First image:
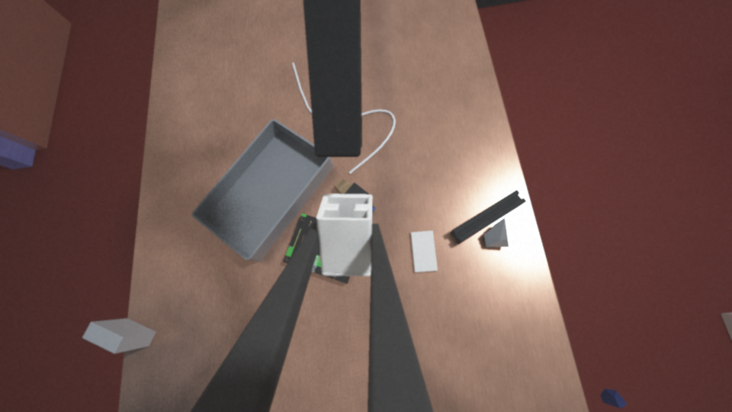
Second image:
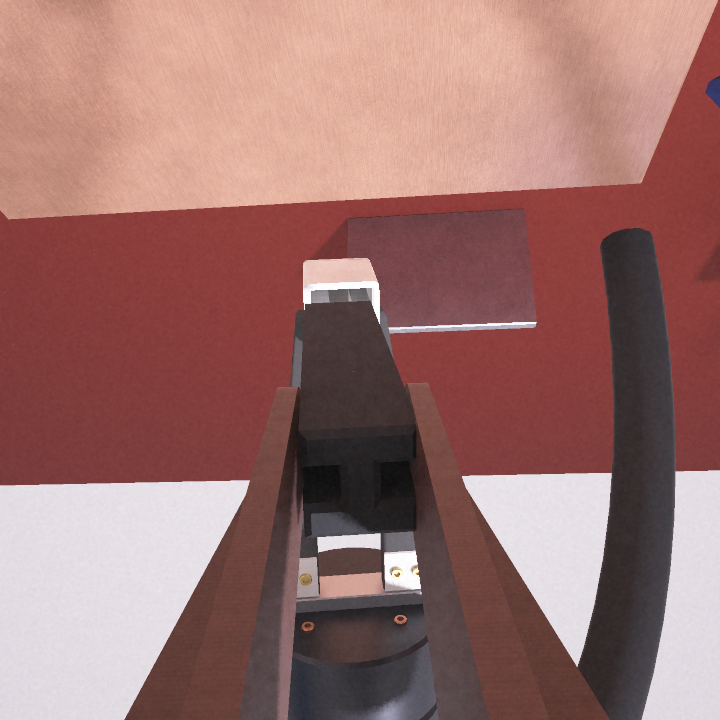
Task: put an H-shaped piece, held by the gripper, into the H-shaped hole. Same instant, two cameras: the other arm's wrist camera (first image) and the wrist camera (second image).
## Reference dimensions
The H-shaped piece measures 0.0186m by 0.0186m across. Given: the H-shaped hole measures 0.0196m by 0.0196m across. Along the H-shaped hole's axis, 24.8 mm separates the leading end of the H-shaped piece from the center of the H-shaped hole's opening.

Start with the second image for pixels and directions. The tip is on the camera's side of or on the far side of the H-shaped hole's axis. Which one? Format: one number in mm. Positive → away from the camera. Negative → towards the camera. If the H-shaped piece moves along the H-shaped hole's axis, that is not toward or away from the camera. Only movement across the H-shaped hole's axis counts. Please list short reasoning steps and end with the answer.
The second image: tip at (338, 333), H-shaped hole at (342, 319)
The first image: tip at (340, 152), H-shaped hole at (346, 206)
Let g be the gap along the axis, d the offset away from the second image's camera, and s the offset to the right in the second image
s ≈ -1.7 mm
In the second image it looks 3.8 mm out along the axis: 0.32 g + 0.95 d + 0.01 s = 3.8
In the first image it looks 23.7 mm out along the axis: 0.87 g - 0.49 d + 0.01 s = 23.7
Solving: g = 24.8 mm, d = -4.3 mm
Answer: -4.3
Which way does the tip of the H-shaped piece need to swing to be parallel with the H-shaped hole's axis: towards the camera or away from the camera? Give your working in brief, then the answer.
If it were straight, the H-shaped piece would be seen about 20° from end-on
It's seen about 14° from end-on
Its back end leans 20 - 14 = 6° towards the camera, so its tip points away from the camera
Answer: Towards
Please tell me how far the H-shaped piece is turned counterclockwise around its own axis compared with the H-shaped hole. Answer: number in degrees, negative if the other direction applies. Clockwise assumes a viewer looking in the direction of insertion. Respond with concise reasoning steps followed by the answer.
Across its tip, its midline runs from (310, 334) to (366, 331)
Matched to the H-shaped hole, that would run from (310, 334) to (366, 331)
So it's rolled about 0°
Answer: 0
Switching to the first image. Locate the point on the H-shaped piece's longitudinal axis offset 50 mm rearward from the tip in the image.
(334, 18)
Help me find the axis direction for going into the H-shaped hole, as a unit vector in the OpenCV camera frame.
[-0.01, 0.87, 0.49]
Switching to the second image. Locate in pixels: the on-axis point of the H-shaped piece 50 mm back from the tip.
(347, 388)
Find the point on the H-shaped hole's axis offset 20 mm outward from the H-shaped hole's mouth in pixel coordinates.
(345, 340)
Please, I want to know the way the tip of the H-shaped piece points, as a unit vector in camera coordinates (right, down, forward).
[-0.06, -0.28, 0.96]
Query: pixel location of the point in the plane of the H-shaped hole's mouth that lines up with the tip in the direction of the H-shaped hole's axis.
(335, 307)
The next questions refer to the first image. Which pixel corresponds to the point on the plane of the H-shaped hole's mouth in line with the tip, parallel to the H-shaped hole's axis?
(342, 201)
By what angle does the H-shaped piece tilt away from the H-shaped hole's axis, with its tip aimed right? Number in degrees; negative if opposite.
0
